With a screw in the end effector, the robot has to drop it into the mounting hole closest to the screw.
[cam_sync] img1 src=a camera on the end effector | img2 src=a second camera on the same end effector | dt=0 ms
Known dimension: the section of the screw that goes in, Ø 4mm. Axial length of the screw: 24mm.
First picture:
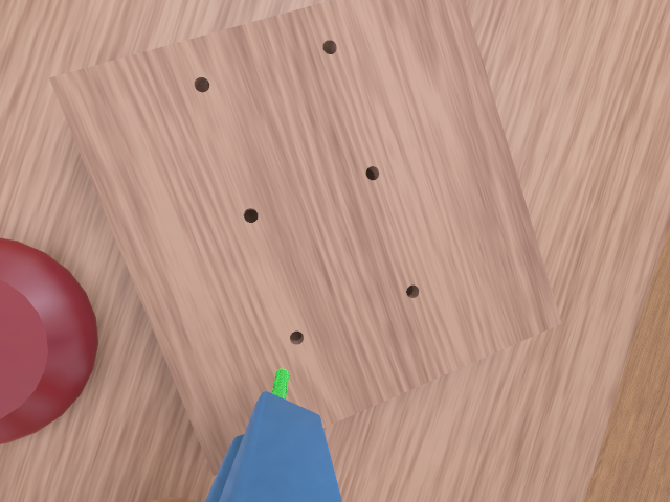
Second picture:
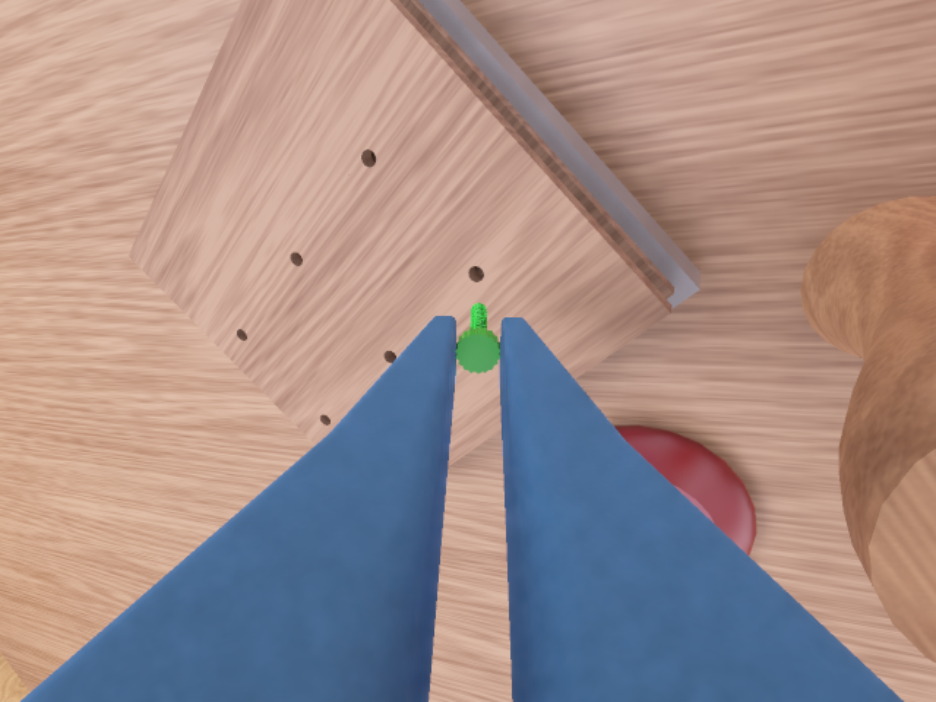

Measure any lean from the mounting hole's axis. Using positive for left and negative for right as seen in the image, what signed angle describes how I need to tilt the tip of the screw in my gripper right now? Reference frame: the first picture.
13°
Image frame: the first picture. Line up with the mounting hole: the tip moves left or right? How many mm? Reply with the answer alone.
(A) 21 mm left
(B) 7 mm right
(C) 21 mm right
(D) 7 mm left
B
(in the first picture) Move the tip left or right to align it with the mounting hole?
Right
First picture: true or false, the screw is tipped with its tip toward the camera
true
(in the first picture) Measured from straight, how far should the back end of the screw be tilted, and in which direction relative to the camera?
15°, toward the camera
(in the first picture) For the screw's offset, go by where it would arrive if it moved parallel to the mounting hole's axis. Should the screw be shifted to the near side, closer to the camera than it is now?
Yes
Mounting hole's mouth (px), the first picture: (296, 337)
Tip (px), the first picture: (282, 373)
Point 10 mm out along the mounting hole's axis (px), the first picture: (299, 345)
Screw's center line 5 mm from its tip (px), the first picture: (280, 385)
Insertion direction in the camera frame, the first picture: [-0.16, -0.04, 0.99]
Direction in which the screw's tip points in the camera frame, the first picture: [0.00, -0.33, 0.94]
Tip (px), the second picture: (479, 309)
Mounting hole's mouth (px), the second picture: (476, 274)
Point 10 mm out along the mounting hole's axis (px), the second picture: (463, 285)
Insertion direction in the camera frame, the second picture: [0.37, -0.44, 0.82]
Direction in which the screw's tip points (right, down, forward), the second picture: [0.04, -0.47, 0.88]
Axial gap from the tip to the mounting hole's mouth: 19 mm
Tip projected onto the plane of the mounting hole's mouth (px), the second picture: (501, 285)
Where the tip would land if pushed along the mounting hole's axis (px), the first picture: (279, 355)
